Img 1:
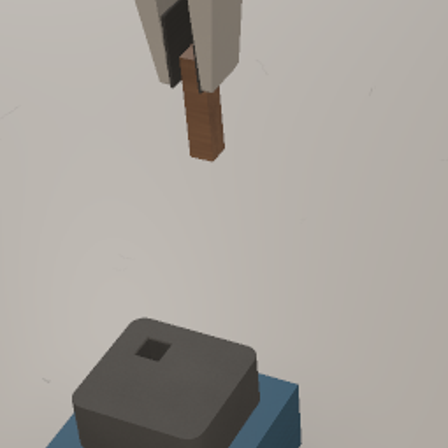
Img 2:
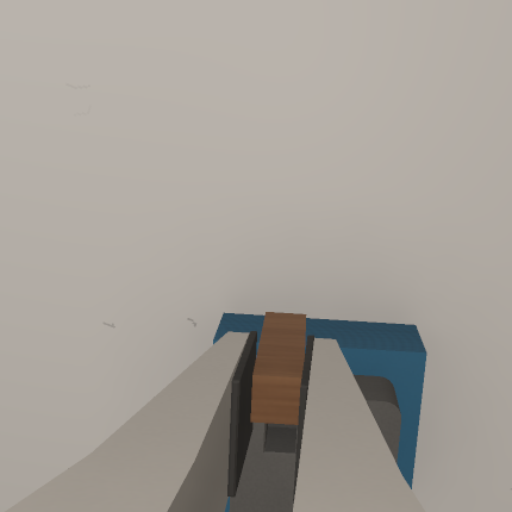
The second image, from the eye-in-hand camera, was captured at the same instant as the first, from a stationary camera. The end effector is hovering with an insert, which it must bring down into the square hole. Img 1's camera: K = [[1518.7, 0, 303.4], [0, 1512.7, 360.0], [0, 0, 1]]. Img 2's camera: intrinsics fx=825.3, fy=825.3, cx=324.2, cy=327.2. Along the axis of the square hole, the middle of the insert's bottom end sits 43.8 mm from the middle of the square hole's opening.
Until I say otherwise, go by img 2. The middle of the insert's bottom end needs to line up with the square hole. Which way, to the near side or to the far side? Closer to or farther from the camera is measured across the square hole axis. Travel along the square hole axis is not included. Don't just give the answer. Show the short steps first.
Img 2: tip at [284, 332], square hole at [280, 439]
Img 1: tip at [207, 152], square hole at [153, 349]
Let g be the gap along the axis, d the offset away from img 2's camera, and s the offset to the right in img 2
s ≈ -1.5 mm
In img 2 it looks -20.2 mm out along the axis: 0.42 g + 0.91 d + 0.01 s = -20.2
In img 1 it looks 56.1 mm out along the axis: 0.75 g - 0.53 d - 0.4 s = 56.1
Solving: g = 44.0 mm, d = -42.5 mm
Answer: far side
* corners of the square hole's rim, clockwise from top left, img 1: [148, 337], [171, 344], [158, 360], [135, 353]
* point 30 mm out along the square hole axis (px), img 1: [142, 271]
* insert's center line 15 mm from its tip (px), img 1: [203, 110]
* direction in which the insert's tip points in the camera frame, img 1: [0.04, 0.74, 0.67]
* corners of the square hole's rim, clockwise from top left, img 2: [266, 424], [297, 425], [295, 454], [264, 452]
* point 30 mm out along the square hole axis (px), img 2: [275, 496]
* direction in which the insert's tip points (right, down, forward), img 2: [-0.01, -0.30, 0.96]
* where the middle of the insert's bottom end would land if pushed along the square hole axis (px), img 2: [291, 277]
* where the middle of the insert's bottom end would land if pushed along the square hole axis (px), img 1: [219, 266]
